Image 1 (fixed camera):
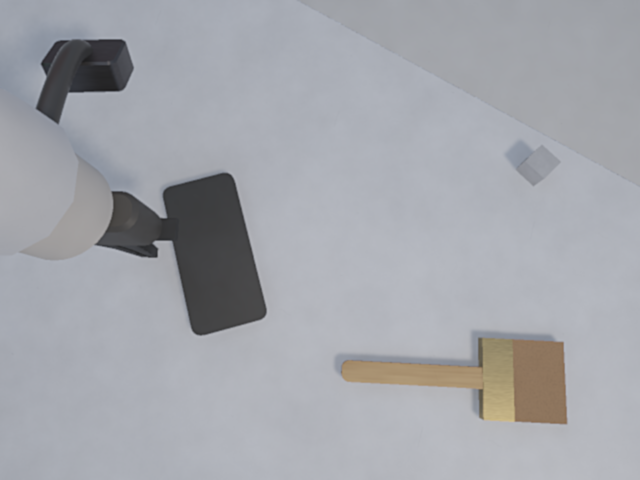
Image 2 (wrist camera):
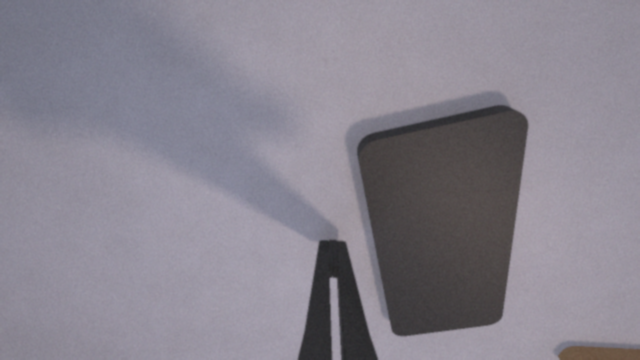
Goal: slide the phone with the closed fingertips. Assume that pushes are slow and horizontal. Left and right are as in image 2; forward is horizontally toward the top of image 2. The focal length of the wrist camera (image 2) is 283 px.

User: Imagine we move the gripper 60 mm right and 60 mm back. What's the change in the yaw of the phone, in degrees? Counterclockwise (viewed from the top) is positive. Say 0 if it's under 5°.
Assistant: 18

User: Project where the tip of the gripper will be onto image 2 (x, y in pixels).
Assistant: (423, 315)

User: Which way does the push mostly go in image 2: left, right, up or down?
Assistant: right

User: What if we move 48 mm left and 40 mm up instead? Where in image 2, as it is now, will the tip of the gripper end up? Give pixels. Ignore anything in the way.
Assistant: (220, 312)

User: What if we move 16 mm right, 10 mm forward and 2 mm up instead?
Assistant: (364, 233)

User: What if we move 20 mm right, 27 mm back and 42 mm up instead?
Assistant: (375, 353)

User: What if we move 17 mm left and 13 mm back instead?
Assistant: (300, 262)
